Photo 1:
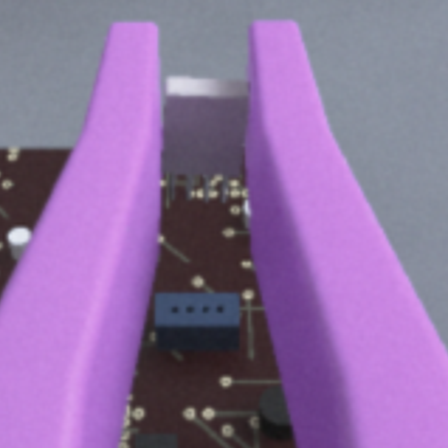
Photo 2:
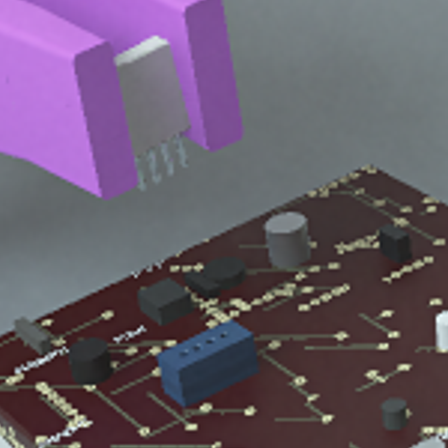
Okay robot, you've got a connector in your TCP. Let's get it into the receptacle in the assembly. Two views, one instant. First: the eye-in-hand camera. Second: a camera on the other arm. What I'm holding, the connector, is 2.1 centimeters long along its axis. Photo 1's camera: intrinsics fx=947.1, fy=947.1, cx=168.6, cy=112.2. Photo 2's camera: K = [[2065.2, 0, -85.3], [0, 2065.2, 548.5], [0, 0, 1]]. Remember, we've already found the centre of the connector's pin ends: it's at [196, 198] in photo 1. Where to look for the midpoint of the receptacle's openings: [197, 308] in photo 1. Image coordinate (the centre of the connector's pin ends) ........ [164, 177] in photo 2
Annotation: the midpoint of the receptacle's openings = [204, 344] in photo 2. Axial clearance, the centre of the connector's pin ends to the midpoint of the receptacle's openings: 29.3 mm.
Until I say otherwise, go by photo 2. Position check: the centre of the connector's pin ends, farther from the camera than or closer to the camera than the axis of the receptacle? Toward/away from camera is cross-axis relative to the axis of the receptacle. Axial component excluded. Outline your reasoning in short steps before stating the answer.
Photo 2: tip at [164, 177], receptacle at [204, 344]
Photo 1: tip at [196, 198], receptacle at [197, 308]
Let g be the gap along the axis, d the offset away from photo 2's camera, and s the offset to the right in photo 2
s ≈ -1.3 mm
In photo 2 it looks 26.2 mm out along the axis: 0.85 g + 0.52 d = 26.2
In photo 1 it looks 15.8 mm out along the axis: 0.61 g - 0.71 d + 0.35 s = 15.8
Solving: g = 29.4 mm, d = 2.4 mm
Answer: Farther

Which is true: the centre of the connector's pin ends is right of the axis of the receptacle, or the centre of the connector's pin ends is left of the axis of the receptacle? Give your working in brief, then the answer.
Tip at [164, 177], receptacle at [204, 344]
Gap along the axis ≈ 29.3 mm
Pushed straight in, it lands at [195, 338]
Its miss has a component of 8.2 px left
Scale that way ≈ 6.29 px/mm
Offset = 8.2 / 6.29 = 1.3 mm
Answer: Left

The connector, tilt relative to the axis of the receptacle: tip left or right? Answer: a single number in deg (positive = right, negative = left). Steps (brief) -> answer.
Tip at [164, 177]
20 mm back along its center line: [132, 61]
If it were straight, that would be at [141, 57]
The difference has a component of 9.8 px left
At about 6.86 px/mm, that's 9.8 / 6.86 = 1.4 mm
Its tail end leans asin(1.4 / 20) = 4° that way, so its tip points right
Answer: 4

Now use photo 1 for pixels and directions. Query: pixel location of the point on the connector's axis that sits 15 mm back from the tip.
[204, 121]

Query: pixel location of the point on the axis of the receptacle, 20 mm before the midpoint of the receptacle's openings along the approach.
[196, 228]

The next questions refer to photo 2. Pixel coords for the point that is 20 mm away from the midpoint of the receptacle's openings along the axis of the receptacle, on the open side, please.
[184, 235]

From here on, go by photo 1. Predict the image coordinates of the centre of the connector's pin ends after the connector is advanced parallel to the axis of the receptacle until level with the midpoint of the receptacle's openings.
[198, 322]

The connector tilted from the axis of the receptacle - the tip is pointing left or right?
Left

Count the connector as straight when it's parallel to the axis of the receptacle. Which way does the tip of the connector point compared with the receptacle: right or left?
Left
